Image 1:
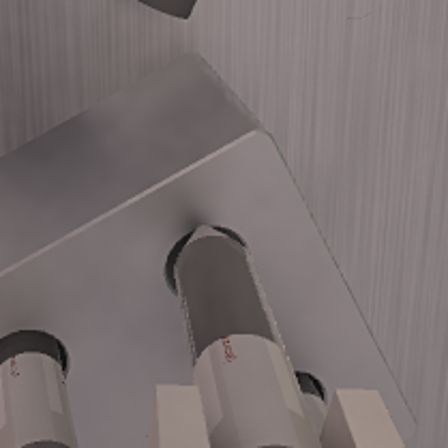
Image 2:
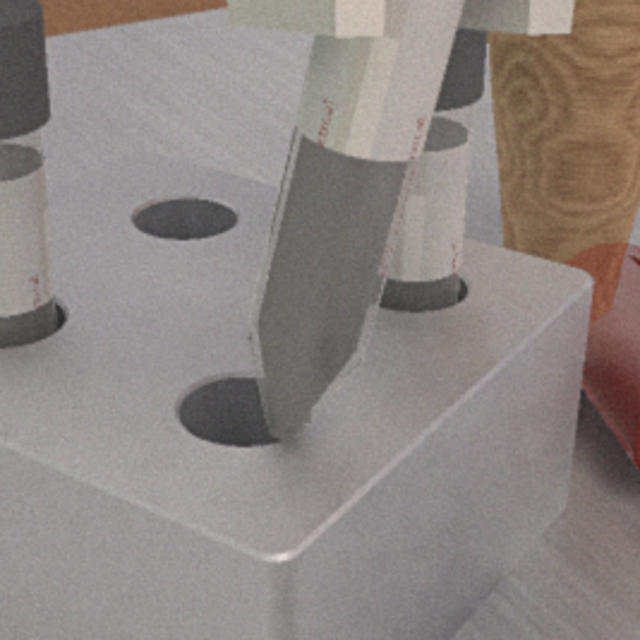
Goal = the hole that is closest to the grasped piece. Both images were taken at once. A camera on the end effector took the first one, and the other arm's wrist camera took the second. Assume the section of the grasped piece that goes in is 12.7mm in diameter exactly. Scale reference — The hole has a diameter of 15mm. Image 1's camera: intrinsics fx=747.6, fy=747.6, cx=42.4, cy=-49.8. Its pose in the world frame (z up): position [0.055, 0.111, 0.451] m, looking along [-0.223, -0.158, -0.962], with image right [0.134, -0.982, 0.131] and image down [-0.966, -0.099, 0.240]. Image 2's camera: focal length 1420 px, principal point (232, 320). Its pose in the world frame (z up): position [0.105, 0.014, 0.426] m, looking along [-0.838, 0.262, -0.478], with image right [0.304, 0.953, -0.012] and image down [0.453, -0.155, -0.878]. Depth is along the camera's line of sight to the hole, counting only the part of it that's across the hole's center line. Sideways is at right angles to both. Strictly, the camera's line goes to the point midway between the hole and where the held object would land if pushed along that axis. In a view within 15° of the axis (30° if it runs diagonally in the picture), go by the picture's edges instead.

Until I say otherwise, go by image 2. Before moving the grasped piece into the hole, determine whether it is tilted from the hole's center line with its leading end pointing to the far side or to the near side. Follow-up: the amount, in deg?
near side, 1 degree
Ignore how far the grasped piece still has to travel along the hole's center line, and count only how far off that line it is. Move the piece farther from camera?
Yes
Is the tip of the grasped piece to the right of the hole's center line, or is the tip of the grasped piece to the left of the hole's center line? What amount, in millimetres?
right, 4 mm
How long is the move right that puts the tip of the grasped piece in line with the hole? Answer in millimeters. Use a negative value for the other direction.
-4
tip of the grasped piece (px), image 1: (204, 233)
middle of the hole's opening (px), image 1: (207, 265)
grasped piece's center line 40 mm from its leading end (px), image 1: (251, 409)
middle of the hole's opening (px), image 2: (244, 407)
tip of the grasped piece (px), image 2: (282, 432)
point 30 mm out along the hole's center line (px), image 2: (242, 158)
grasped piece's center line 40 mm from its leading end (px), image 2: (371, 85)
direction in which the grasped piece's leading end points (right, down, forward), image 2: [-0.20, 0.87, 0.46]
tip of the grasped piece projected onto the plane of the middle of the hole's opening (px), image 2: (282, 435)
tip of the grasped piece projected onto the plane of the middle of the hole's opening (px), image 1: (203, 231)
